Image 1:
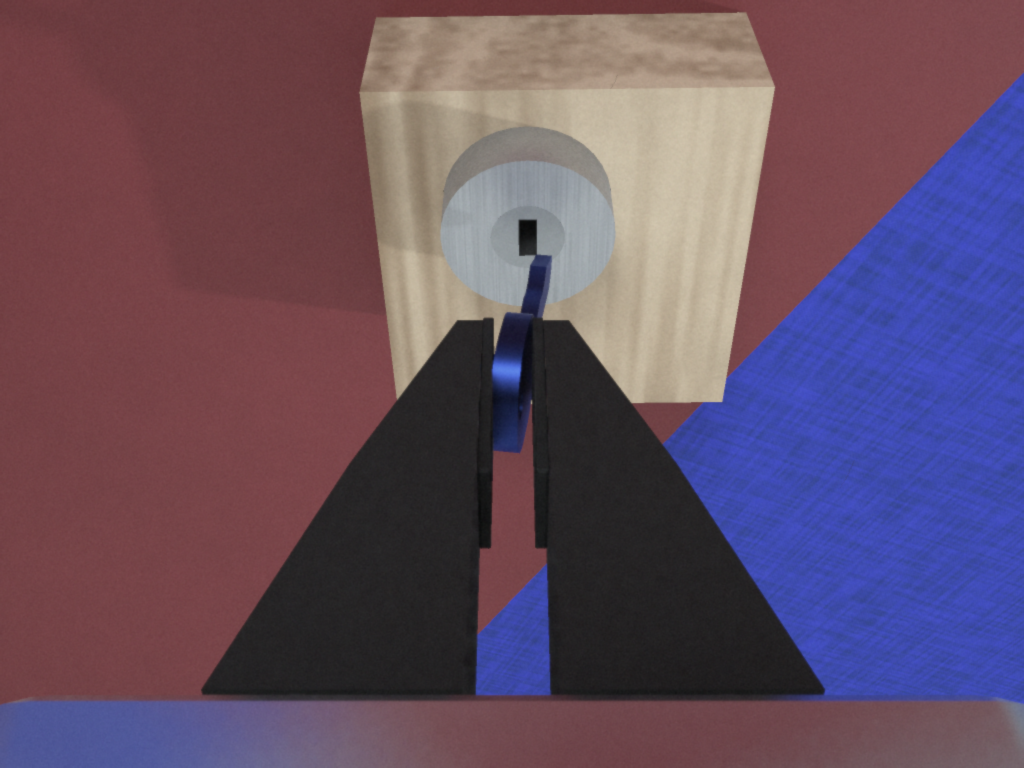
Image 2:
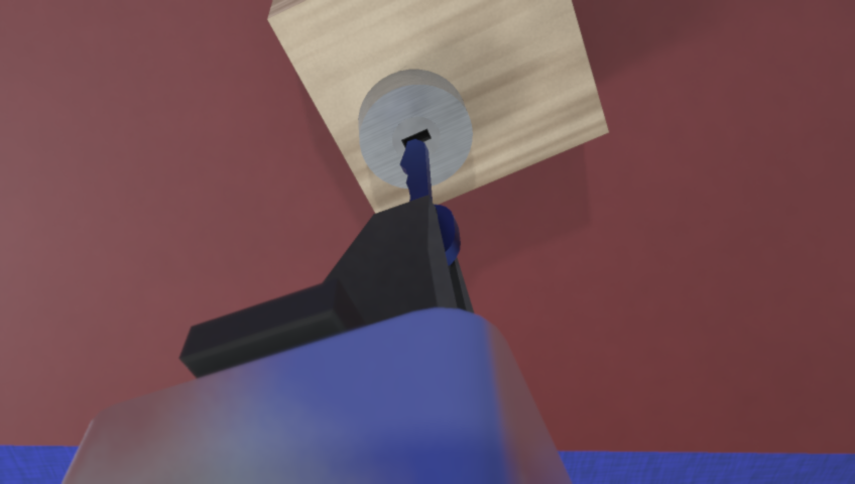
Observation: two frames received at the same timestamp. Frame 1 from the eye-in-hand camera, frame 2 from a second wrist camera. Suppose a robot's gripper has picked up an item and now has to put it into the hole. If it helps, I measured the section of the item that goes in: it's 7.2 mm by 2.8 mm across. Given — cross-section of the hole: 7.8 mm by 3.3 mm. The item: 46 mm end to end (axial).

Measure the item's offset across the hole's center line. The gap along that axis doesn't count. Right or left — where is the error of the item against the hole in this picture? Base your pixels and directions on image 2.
Left
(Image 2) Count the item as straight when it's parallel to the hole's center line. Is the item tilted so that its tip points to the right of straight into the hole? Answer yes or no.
yes
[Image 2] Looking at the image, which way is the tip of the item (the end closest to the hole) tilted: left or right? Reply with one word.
right
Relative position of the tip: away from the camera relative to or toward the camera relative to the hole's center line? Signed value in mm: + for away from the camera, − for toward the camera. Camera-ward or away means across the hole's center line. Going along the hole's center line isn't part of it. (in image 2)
-2.5
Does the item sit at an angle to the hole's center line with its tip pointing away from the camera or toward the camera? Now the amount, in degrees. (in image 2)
Toward, 9.6°
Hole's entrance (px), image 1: [527, 237]
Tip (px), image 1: [543, 260]
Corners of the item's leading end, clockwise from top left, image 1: [536, 254], [551, 255], [551, 266], [535, 265]
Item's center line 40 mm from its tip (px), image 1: [510, 395]
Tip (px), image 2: [413, 144]
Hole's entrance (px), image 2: [416, 139]
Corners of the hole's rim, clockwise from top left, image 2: [401, 139], [427, 128], [431, 138], [405, 149]
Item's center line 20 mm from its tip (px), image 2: [415, 193]
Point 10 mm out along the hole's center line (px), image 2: [420, 155]
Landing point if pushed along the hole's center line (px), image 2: [410, 131]
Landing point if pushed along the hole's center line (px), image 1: [542, 234]
